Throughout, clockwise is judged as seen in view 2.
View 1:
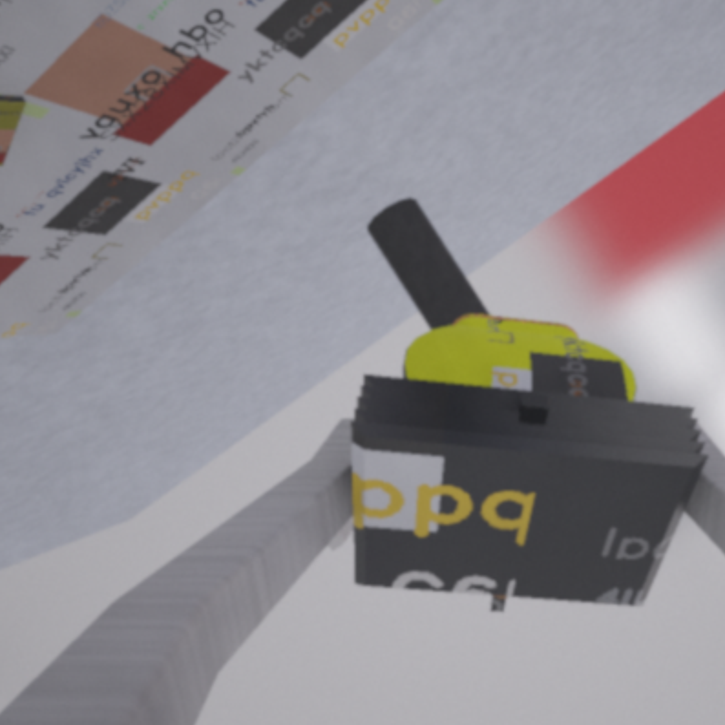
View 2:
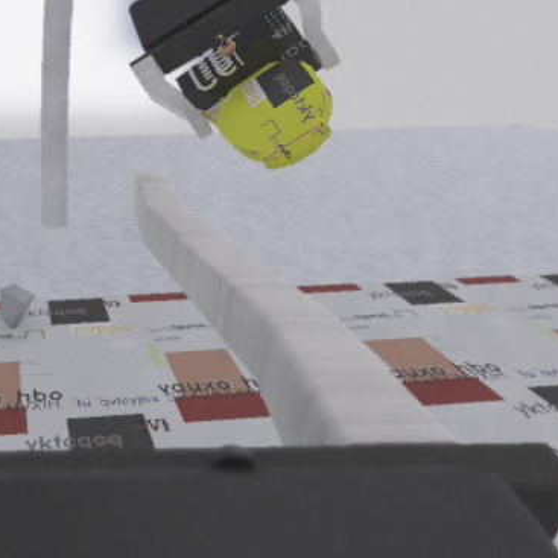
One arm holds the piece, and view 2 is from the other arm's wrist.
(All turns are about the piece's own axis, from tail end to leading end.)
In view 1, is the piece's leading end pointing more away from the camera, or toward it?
Away
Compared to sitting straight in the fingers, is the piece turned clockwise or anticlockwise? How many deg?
Anticlockwise, 7 degrees
